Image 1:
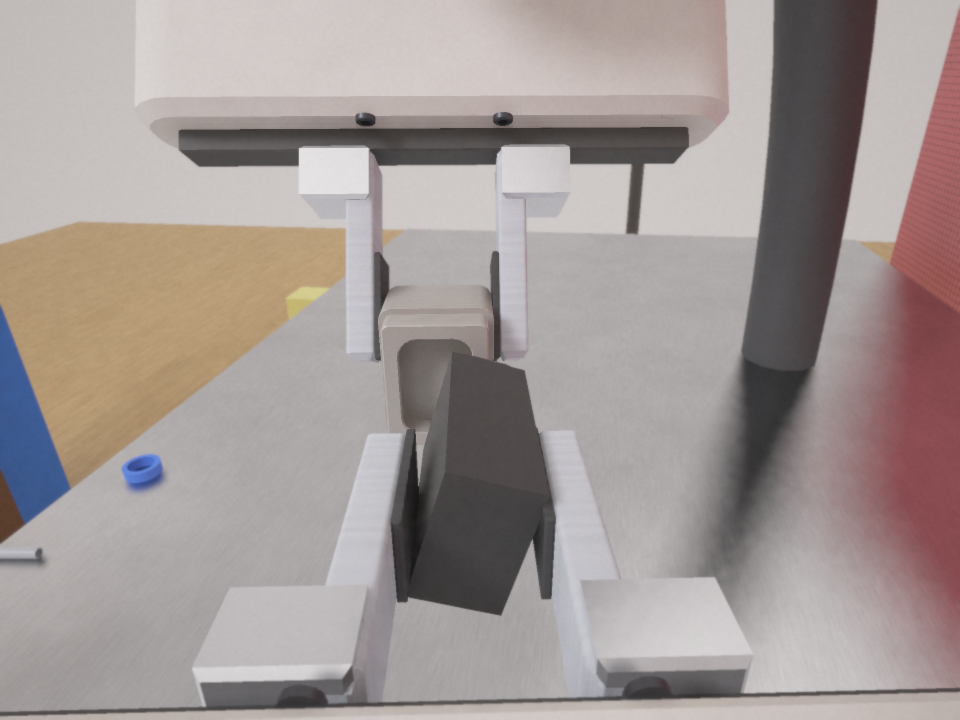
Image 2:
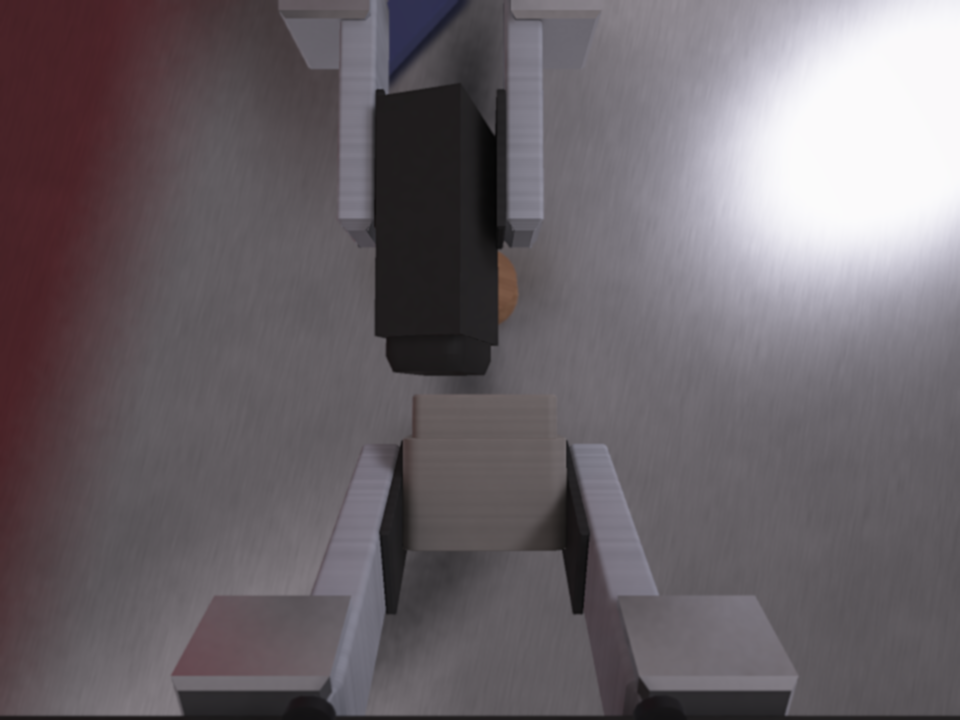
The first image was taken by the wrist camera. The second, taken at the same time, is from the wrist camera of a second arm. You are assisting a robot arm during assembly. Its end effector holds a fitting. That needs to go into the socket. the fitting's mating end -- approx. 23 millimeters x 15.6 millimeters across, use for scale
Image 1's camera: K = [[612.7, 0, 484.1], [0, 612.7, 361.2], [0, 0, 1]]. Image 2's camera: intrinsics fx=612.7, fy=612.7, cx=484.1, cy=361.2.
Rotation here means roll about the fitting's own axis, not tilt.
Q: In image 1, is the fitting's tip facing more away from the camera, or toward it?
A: Away
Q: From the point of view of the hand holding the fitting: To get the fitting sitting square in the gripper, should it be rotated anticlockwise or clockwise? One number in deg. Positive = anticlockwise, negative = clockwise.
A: 16.5
